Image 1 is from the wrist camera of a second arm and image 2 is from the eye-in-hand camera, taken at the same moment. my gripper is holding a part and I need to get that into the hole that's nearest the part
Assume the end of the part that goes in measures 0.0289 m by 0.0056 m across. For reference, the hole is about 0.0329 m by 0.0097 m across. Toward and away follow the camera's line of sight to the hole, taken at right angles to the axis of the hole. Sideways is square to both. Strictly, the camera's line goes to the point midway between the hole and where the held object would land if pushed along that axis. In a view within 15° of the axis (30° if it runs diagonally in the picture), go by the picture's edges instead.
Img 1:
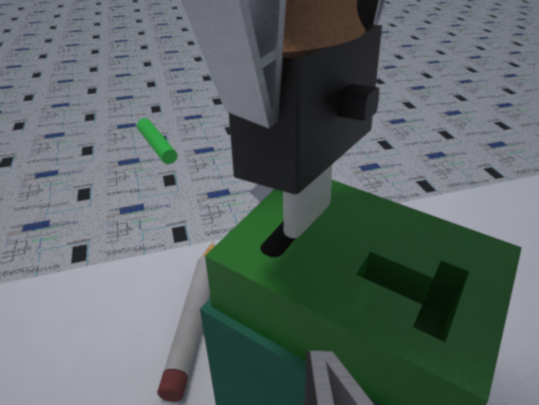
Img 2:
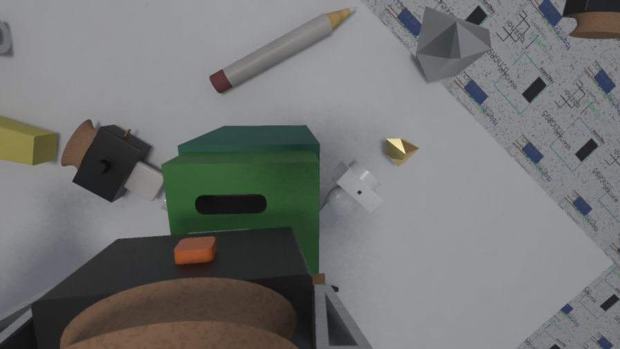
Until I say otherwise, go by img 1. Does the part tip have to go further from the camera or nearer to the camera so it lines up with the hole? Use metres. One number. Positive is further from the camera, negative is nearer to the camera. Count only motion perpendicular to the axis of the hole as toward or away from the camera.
+0.007
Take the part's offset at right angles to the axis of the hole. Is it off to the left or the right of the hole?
right
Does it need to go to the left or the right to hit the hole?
left
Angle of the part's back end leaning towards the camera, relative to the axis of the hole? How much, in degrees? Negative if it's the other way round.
-8
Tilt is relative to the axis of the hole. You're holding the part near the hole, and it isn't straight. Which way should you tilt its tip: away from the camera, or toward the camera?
away
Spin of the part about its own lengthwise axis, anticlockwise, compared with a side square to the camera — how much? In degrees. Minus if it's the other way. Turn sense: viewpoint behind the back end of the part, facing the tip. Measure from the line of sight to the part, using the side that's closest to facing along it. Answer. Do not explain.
-27
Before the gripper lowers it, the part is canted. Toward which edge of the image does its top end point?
Left
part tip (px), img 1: (308, 218)
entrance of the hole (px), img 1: (288, 230)
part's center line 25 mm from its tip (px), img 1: (309, 155)
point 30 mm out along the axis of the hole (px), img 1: (291, 168)
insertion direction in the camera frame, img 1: [-0.01, 0.77, 0.63]
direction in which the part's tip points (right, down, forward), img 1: [0.03, 0.86, 0.51]
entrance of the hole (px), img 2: (231, 204)
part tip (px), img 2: (219, 236)
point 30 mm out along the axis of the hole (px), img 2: (216, 232)
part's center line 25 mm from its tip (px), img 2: (210, 261)
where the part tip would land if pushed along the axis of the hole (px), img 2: (225, 223)
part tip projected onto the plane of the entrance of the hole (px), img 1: (305, 244)
